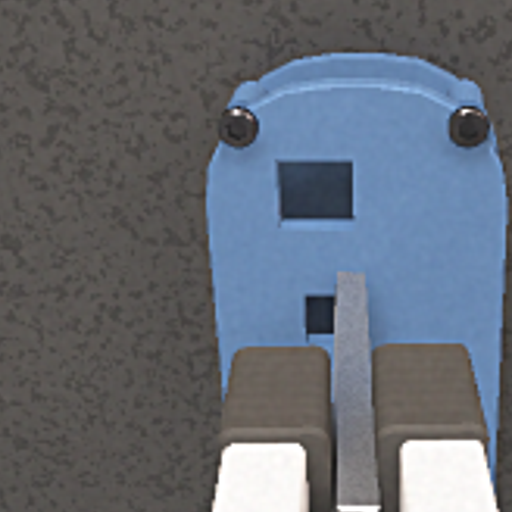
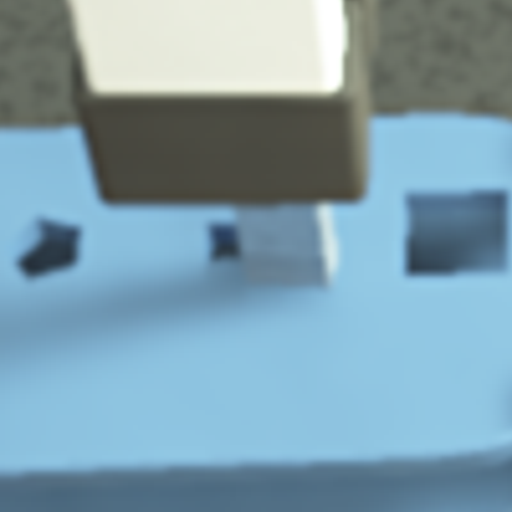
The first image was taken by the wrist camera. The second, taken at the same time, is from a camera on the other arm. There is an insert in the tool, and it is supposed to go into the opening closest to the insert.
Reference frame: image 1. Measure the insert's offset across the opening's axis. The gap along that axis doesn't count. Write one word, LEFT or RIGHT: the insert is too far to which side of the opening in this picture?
RIGHT
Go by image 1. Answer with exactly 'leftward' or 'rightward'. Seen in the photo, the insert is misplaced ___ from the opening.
rightward
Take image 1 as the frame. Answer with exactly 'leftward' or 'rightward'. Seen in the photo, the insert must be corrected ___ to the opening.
leftward
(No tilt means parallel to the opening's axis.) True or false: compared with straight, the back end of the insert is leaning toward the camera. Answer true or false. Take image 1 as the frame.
true
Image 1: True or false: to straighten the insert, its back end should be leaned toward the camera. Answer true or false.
false
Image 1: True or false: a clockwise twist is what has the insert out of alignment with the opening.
True
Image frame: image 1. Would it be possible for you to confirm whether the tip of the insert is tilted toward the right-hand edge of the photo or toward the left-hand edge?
It is tilted toward the left-hand edge.
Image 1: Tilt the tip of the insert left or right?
Right
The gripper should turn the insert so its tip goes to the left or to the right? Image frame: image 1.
So the tip goes to the right.
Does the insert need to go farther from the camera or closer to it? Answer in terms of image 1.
Farther from the camera, by 4.8 mm.
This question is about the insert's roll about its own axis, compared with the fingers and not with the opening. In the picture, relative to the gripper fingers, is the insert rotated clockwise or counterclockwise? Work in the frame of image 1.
It's rotated clockwise.
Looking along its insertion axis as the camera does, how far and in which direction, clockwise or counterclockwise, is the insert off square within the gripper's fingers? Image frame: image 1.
It's 5.5° clockwise off square in the fingers.
